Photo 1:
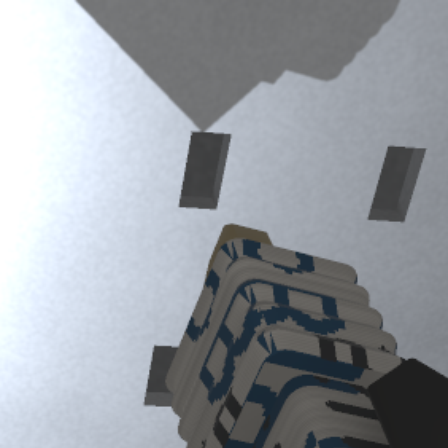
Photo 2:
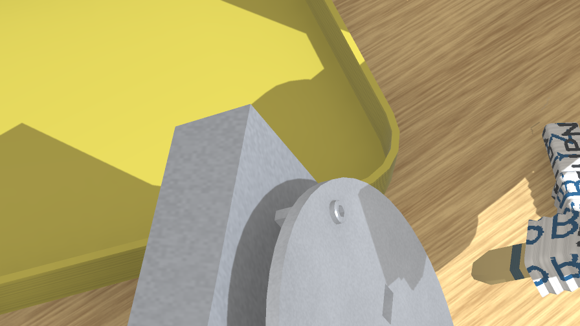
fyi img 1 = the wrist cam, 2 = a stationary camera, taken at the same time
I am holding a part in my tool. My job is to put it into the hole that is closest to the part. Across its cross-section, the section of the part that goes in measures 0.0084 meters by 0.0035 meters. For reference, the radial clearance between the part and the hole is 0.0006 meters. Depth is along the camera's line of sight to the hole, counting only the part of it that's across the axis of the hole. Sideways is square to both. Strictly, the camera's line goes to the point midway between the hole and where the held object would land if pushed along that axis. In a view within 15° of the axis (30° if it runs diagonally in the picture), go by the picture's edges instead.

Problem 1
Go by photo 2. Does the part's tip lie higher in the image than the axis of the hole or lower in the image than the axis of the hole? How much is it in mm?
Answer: 3.9 mm higher
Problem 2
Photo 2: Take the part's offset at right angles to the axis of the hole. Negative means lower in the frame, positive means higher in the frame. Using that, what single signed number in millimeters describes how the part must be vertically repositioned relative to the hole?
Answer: -3.9 mm
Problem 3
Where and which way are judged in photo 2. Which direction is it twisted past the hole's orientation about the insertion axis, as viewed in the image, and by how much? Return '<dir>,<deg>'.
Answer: clockwise,11
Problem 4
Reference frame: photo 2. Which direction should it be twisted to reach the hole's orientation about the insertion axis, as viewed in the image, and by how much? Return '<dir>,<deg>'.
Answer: counterclockwise,11
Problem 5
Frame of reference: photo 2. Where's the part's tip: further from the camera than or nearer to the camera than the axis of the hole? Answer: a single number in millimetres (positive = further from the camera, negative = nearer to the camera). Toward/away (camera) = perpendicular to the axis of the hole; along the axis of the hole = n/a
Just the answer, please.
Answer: -0.6
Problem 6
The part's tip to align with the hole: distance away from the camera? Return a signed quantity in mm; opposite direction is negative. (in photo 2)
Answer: 0.6
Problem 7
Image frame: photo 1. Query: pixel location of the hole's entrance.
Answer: (204, 171)
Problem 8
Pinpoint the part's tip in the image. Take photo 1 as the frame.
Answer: (224, 245)
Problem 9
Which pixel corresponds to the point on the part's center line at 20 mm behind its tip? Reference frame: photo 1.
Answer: (268, 355)
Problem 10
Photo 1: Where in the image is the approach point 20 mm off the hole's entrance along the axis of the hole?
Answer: (237, 250)
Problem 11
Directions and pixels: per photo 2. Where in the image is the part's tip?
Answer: (473, 270)
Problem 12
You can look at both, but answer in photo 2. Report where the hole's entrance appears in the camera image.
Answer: (387, 304)
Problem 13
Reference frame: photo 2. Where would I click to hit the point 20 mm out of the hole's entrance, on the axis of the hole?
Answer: (460, 289)
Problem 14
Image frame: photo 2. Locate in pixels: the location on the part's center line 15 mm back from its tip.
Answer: (531, 259)
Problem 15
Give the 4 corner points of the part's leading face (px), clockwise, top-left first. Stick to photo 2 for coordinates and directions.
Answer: (472, 262), (475, 267), (473, 279), (471, 274)
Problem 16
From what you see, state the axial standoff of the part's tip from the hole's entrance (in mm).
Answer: 24.6
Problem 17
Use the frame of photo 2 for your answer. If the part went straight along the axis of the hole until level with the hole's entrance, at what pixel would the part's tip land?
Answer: (383, 289)
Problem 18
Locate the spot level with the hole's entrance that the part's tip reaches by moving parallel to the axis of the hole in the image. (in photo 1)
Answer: (185, 147)
